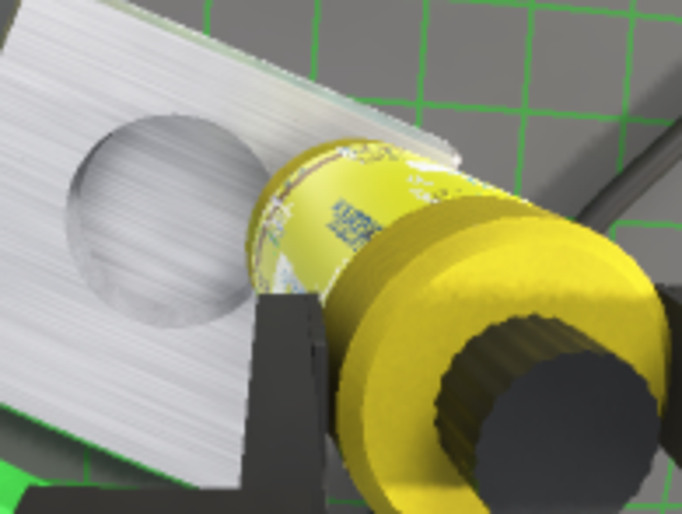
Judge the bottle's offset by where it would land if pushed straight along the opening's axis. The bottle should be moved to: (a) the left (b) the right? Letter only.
a
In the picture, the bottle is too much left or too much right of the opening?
Too much right
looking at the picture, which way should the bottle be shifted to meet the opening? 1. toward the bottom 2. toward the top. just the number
2
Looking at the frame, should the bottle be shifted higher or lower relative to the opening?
Higher
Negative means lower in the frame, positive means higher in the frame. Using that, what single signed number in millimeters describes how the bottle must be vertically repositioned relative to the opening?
+1.4 mm
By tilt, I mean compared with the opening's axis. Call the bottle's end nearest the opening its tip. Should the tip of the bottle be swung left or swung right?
It should be swung right.
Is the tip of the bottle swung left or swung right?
It's swung left.
